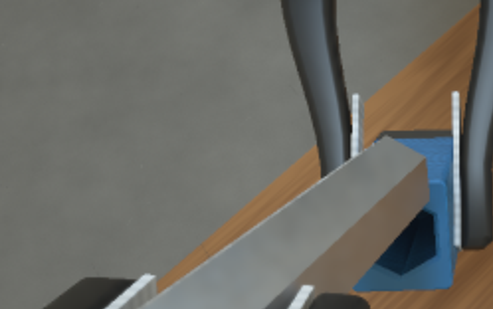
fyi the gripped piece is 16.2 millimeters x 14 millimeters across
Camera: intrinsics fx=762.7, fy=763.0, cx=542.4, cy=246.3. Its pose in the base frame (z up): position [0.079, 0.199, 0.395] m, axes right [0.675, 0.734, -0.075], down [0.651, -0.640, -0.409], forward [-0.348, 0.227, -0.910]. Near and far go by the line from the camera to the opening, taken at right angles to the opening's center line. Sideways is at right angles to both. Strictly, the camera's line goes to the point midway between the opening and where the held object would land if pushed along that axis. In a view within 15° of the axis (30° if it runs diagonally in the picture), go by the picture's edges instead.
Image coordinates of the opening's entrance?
(397, 238)
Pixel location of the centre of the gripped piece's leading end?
(393, 176)
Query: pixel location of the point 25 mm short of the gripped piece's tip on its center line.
(343, 221)
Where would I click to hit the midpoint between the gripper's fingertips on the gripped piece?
(231, 301)
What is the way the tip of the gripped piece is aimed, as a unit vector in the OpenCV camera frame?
[0.13, -0.36, 0.92]
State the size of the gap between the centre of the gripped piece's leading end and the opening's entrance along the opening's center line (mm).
3.1
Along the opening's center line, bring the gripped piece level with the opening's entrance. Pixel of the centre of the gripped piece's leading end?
(395, 172)
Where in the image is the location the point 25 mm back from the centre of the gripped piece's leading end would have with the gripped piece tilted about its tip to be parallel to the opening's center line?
(370, 220)
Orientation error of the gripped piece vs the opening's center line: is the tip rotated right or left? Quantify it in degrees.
8 degrees right
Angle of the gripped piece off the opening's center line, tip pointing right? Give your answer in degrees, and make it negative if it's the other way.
8
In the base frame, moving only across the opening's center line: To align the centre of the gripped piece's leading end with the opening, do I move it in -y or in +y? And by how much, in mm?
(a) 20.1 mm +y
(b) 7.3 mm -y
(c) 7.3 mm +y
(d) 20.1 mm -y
b
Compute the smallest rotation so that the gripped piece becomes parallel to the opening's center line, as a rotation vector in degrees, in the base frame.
[-5, 5, 7]
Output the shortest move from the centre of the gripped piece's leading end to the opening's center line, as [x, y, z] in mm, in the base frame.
[6.1, -7.3, -9.3]
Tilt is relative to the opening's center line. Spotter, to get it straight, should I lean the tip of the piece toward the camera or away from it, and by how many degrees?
Away from the camera, 5°
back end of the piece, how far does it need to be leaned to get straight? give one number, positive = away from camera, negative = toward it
-5°
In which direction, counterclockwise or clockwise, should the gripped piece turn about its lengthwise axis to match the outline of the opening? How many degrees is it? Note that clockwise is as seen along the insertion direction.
1 degree clockwise
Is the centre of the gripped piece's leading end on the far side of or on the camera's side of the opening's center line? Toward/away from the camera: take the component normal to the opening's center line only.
Camera's side
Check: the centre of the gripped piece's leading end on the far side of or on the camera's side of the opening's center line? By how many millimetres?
12.2 mm to the camera's side
